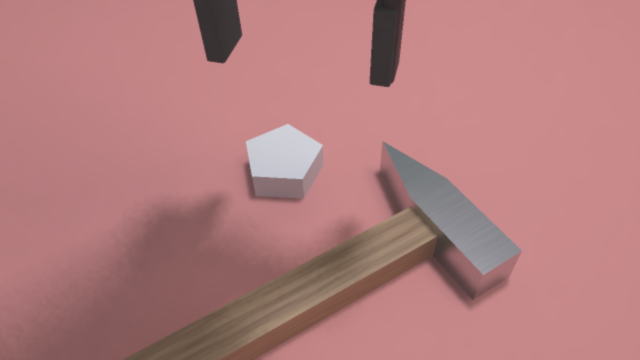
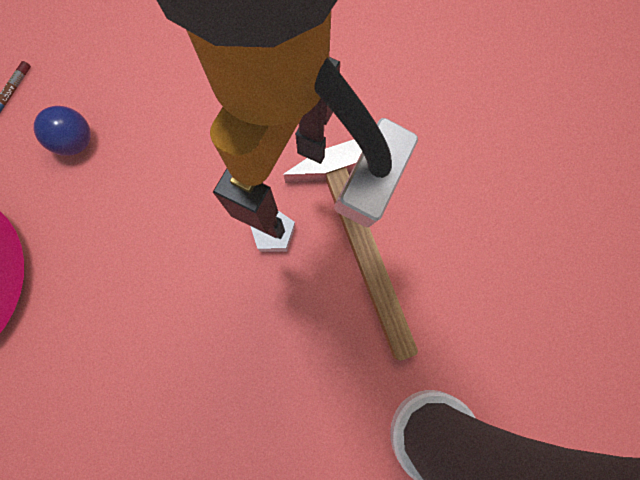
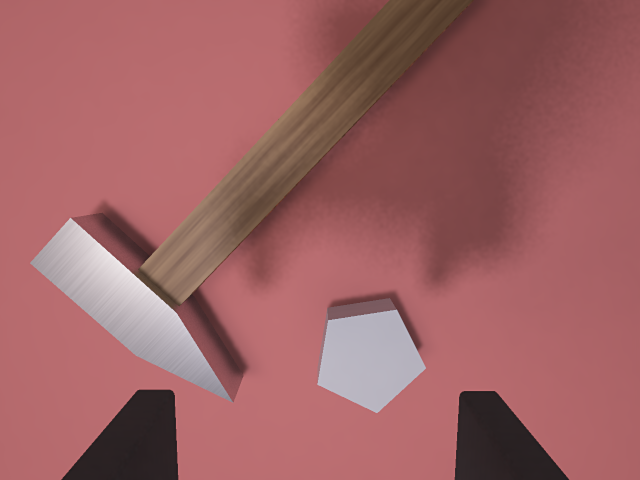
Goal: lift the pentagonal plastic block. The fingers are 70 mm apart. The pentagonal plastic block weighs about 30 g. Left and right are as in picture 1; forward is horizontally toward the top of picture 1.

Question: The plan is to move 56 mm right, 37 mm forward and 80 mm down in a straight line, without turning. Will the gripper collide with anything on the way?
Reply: No
